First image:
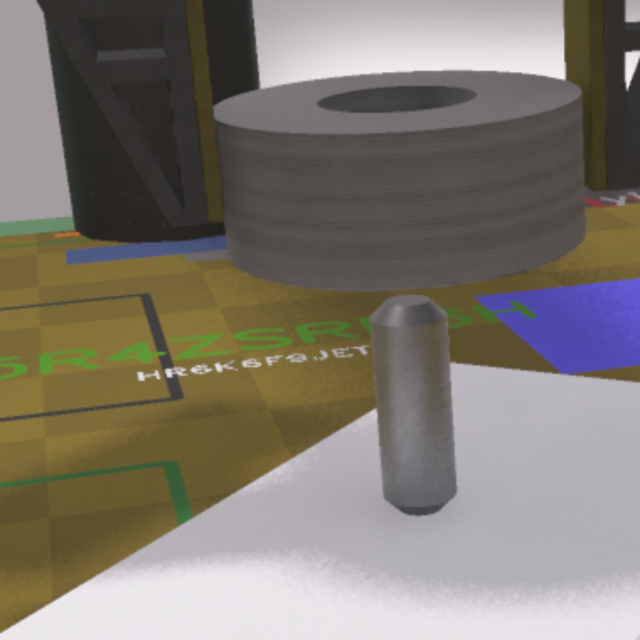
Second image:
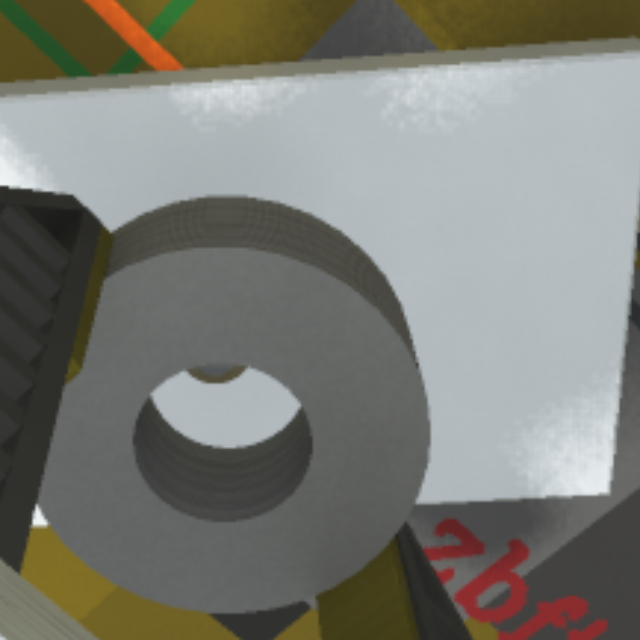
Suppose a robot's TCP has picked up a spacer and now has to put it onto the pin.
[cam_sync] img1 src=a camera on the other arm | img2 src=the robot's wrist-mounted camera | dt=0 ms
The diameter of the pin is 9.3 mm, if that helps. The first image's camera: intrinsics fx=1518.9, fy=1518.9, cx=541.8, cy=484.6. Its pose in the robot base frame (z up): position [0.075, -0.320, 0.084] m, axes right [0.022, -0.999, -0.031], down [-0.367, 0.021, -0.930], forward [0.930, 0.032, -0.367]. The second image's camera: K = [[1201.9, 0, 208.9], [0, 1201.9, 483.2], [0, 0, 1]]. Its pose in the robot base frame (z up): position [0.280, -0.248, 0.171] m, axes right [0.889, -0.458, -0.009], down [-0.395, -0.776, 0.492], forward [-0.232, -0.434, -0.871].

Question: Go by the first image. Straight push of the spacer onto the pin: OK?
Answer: Yes. It's lined up and straight, so push it straight on.
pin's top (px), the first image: (407, 300)
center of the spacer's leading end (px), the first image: (408, 241)
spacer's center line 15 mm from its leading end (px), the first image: (398, 114)
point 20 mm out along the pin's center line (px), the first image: (396, 131)
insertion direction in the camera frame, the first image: [0.03, 0.93, 0.37]
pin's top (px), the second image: (215, 355)
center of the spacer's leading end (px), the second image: (227, 377)
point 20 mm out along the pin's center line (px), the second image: (214, 431)
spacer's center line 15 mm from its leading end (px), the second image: (223, 437)
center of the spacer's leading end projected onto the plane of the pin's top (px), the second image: (227, 353)
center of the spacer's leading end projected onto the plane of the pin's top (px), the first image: (412, 297)
